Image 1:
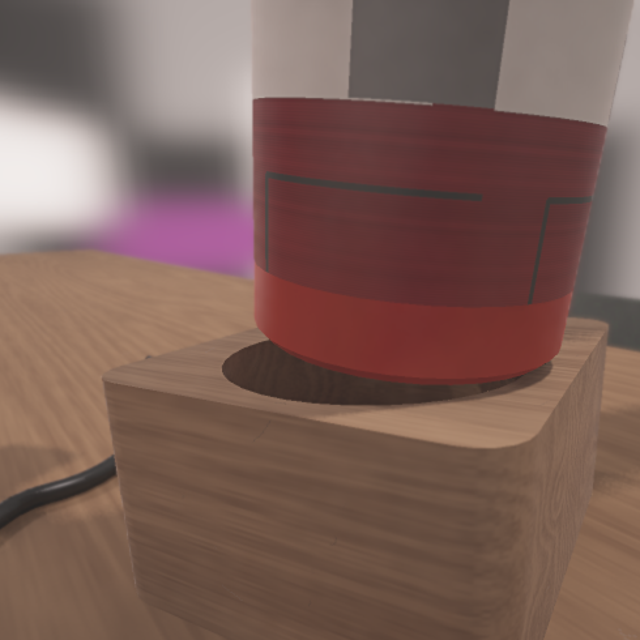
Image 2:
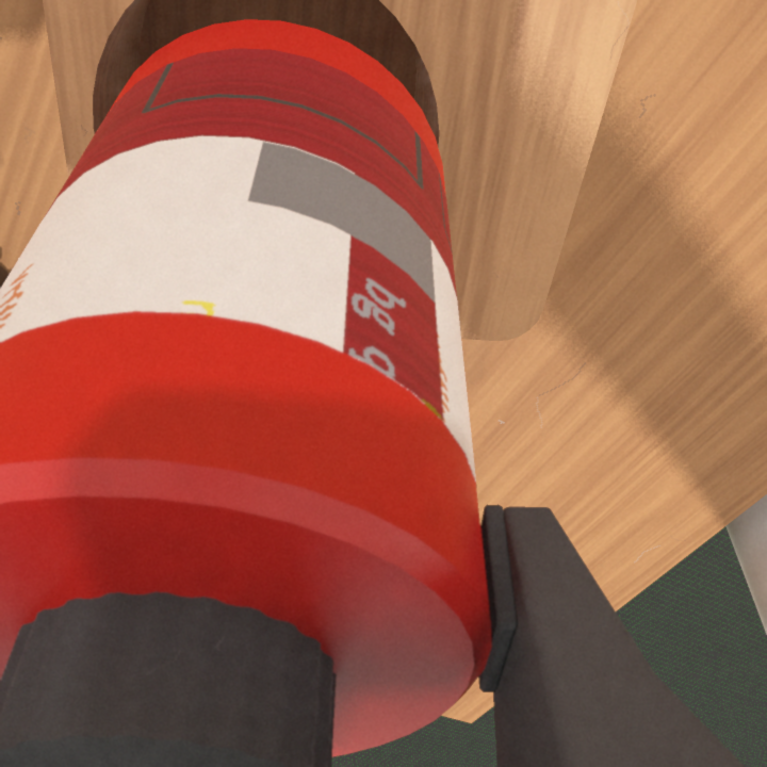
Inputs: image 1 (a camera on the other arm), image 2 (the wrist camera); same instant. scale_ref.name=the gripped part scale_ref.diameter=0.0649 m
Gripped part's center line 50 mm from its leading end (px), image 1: (431, 70)
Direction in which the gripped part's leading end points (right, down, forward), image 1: [-0.07, 0.92, 0.38]
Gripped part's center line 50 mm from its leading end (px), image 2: (241, 369)
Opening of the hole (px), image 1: (376, 356)
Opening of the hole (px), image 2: (270, 145)
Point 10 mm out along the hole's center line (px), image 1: (375, 311)

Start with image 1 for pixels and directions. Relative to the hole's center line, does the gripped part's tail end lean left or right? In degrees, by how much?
Right, 5°
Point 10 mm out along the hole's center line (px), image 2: (267, 165)
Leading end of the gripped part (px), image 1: (406, 328)

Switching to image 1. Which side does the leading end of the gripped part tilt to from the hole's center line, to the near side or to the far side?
Far side

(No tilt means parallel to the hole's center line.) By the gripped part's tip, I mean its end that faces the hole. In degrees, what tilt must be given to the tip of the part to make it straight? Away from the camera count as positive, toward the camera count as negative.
-6°
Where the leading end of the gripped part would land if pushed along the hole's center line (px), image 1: (406, 356)
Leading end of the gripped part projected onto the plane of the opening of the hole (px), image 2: (279, 178)
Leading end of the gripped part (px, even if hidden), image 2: (278, 191)

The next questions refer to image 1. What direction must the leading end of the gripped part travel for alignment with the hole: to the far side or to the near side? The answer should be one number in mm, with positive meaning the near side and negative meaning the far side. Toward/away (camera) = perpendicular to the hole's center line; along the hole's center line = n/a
-1.0

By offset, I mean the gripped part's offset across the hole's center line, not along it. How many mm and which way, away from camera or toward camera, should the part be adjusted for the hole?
1.0 mm away from the camera.

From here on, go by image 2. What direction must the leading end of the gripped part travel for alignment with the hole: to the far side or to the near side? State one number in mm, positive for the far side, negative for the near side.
-6.3

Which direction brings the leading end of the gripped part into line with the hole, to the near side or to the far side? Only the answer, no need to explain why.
Near side
